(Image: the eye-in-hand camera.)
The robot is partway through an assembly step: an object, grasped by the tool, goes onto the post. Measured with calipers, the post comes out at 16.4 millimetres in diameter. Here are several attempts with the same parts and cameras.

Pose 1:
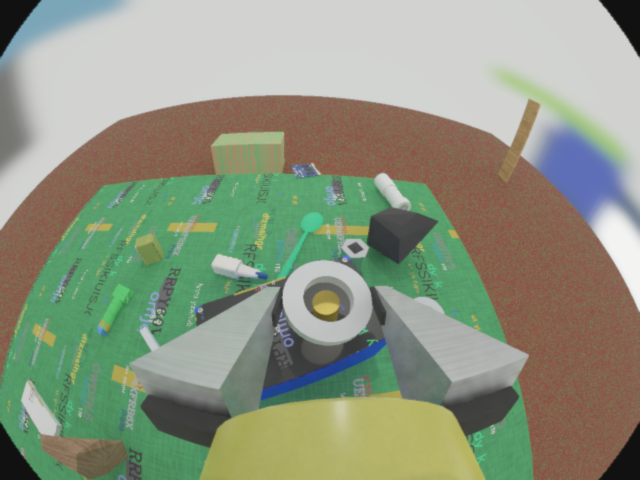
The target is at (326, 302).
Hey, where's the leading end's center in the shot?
(326, 303)
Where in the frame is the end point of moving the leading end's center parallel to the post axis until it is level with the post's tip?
(326, 312)

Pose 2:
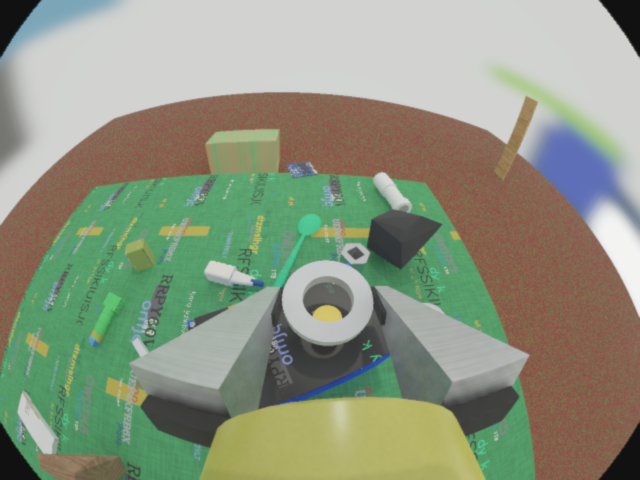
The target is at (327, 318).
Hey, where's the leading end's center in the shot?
(327, 303)
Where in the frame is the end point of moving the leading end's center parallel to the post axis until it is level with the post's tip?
(327, 308)

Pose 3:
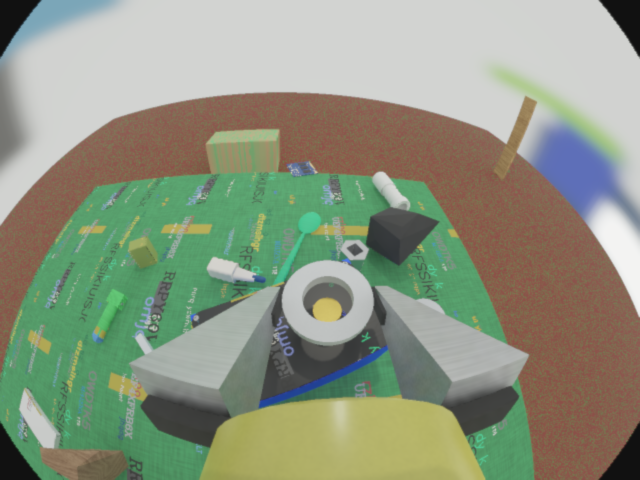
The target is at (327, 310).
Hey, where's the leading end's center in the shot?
(327, 303)
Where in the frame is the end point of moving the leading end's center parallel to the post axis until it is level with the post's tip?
(327, 310)

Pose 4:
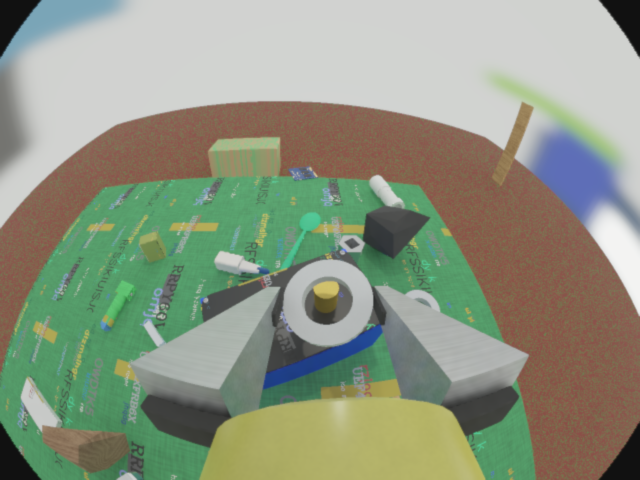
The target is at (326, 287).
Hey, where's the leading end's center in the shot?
(328, 303)
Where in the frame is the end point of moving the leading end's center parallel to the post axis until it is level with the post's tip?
(327, 315)

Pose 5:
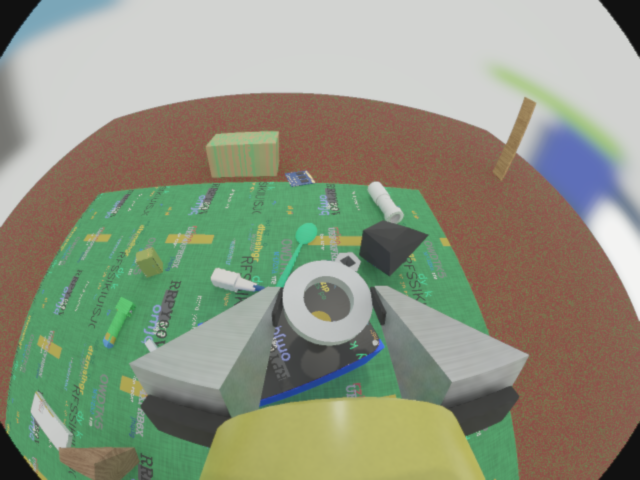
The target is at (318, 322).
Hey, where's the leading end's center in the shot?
(326, 303)
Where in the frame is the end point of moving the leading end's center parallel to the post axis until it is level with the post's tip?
(325, 322)

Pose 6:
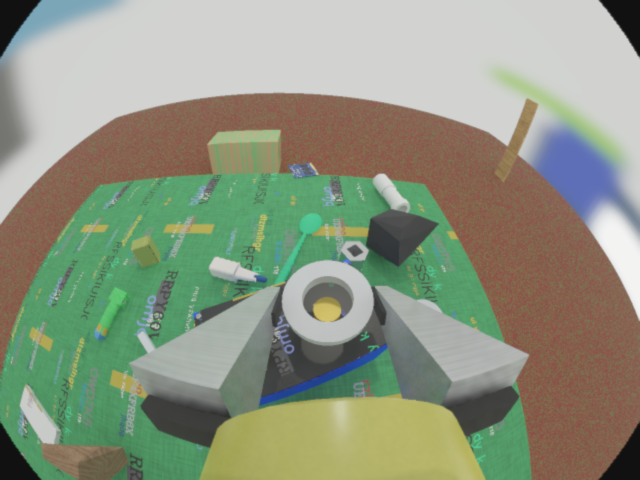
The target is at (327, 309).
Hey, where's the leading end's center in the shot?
(327, 303)
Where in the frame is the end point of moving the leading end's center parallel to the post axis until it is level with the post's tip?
(327, 312)
